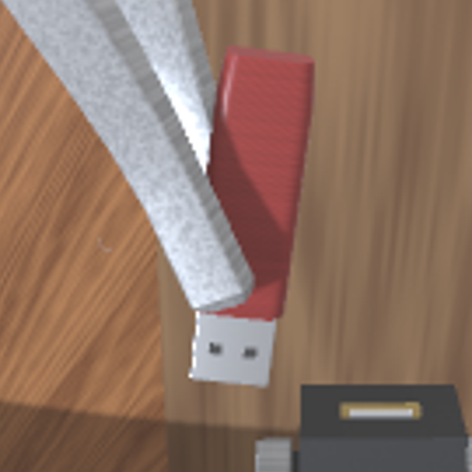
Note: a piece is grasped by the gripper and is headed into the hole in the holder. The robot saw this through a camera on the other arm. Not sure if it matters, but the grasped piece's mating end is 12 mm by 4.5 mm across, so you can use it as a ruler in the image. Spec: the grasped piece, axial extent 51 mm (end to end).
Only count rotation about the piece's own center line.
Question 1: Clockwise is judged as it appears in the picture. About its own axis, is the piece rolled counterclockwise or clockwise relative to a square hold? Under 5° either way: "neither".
Counterclockwise
